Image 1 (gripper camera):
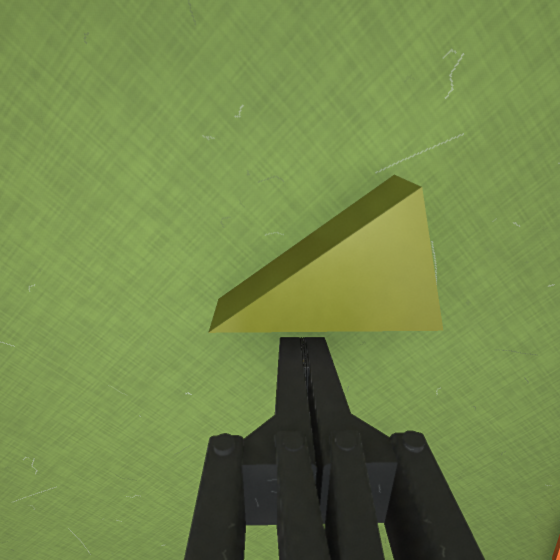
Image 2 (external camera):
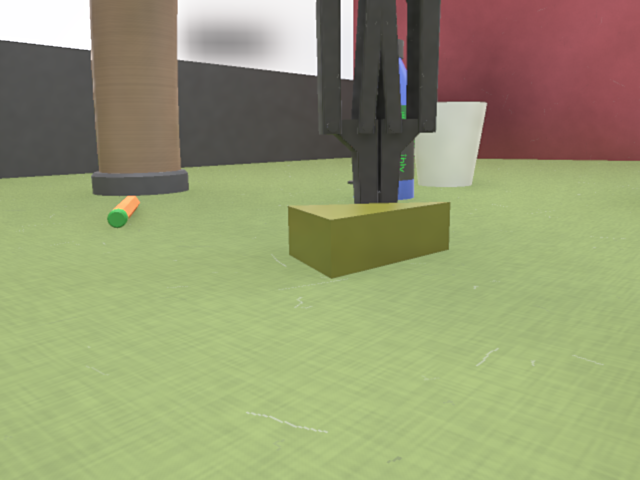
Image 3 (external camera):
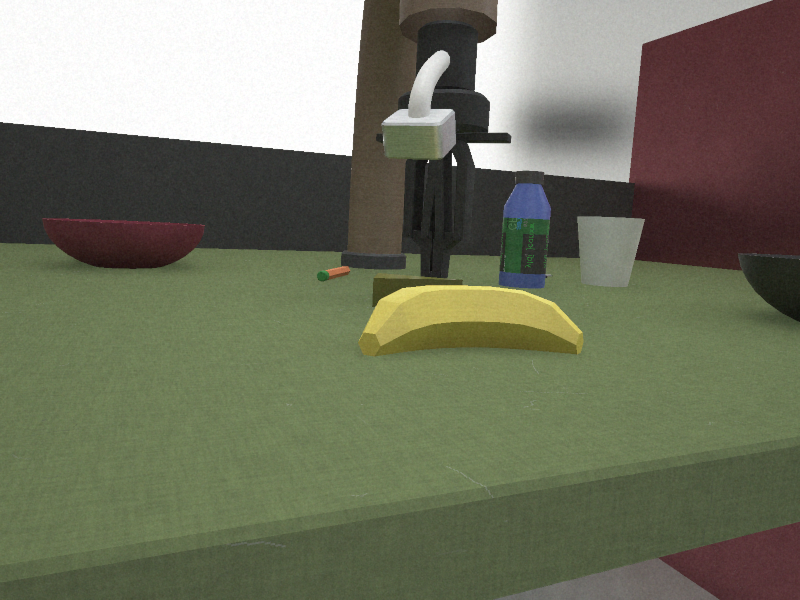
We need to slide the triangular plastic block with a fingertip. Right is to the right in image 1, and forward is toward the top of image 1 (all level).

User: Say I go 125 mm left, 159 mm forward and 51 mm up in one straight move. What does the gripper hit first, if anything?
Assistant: The triangular plastic block
